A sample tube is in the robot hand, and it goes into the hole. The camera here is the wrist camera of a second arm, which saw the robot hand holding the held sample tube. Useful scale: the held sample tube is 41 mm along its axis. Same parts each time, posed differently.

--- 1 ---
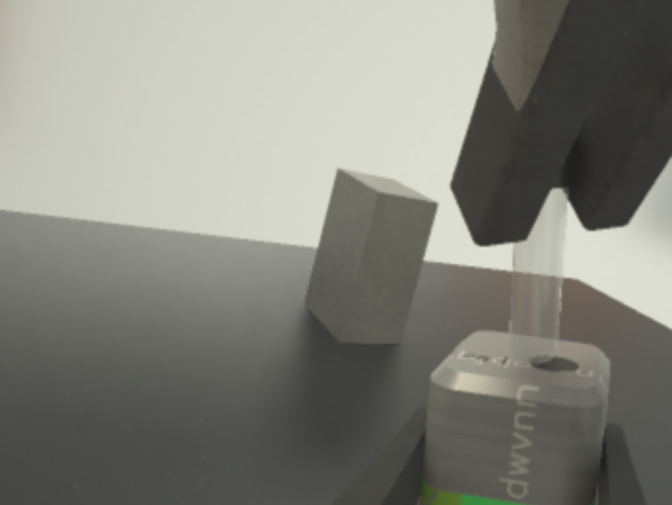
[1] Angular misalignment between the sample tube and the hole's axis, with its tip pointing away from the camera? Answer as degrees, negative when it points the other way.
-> 14

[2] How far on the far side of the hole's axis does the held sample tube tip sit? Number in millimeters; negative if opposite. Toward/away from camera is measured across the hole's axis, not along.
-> -4

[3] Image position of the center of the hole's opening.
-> [553, 363]

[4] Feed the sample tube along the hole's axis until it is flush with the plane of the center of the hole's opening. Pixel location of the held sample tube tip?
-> [531, 368]

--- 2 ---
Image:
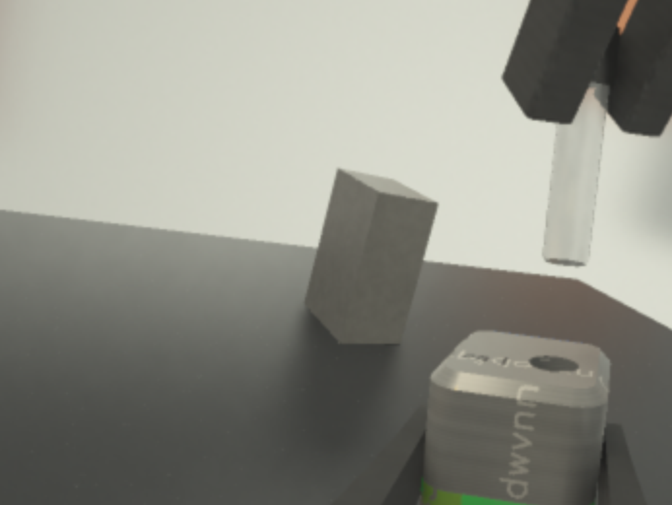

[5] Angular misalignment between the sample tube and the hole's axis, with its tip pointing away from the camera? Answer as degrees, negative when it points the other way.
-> 0

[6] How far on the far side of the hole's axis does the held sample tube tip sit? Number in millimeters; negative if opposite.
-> 0

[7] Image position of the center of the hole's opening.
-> [553, 363]

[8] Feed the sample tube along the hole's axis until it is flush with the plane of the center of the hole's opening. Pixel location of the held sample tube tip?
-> [553, 363]

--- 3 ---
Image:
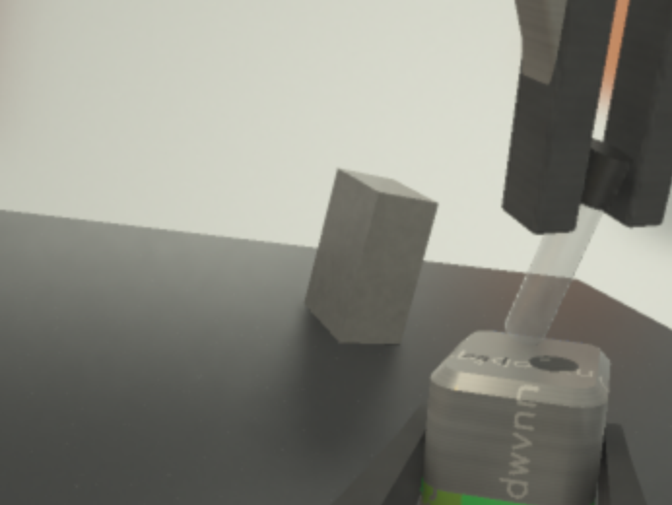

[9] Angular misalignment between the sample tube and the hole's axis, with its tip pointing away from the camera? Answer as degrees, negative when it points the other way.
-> 15

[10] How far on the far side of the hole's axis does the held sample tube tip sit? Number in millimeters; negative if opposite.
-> 12

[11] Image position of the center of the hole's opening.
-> [553, 363]

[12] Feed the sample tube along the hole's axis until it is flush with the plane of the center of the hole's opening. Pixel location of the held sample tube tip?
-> [522, 341]

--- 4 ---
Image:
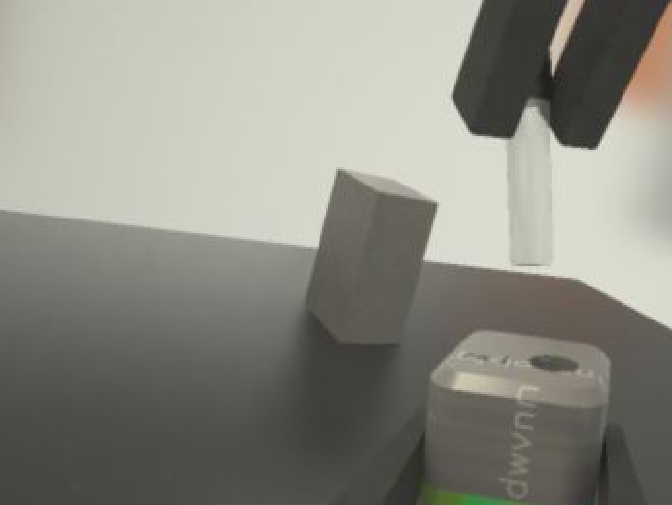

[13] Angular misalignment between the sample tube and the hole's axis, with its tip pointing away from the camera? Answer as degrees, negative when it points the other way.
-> -6

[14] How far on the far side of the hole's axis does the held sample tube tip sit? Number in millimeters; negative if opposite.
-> 10

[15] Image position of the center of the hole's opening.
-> [553, 363]

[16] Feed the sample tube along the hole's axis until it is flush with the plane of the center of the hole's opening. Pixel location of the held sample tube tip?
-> [523, 345]

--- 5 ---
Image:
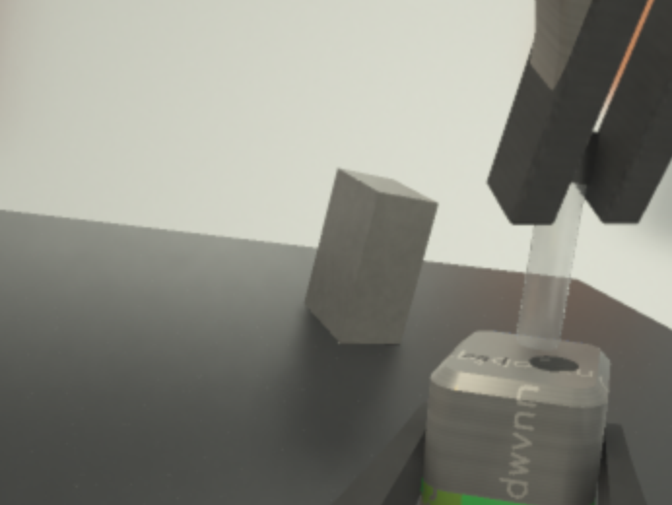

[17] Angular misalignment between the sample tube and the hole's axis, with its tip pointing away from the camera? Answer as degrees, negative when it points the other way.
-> -1

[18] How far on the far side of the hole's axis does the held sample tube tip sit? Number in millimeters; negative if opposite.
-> 6

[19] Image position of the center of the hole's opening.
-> [553, 363]

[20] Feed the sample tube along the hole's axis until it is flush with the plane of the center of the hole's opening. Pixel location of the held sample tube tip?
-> [536, 352]
